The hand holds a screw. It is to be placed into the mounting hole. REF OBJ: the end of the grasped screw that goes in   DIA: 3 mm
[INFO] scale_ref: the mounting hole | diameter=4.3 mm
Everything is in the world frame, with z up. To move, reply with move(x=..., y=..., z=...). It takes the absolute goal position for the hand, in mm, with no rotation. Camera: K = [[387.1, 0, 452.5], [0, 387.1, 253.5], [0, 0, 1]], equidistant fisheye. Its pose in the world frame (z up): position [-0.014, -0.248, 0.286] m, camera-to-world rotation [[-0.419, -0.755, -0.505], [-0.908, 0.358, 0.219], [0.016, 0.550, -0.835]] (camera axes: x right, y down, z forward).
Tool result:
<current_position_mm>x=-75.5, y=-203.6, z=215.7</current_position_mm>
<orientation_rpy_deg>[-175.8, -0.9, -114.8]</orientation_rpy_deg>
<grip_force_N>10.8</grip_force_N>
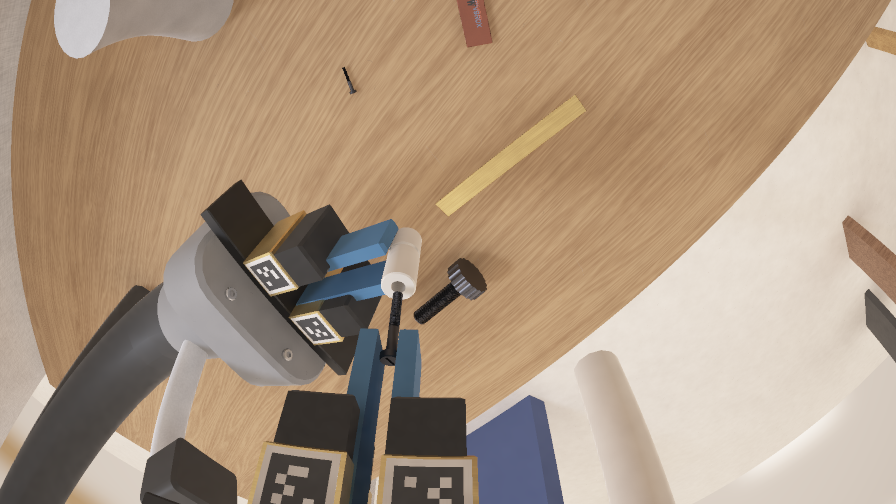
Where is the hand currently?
x=-75.5, y=-203.6, z=215.7

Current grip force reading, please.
10.8 N

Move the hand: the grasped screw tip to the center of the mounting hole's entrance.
move(x=-74.3, y=-204.1, z=214.0)

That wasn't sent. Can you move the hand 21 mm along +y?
move(x=-75.5, y=-182.6, z=215.7)
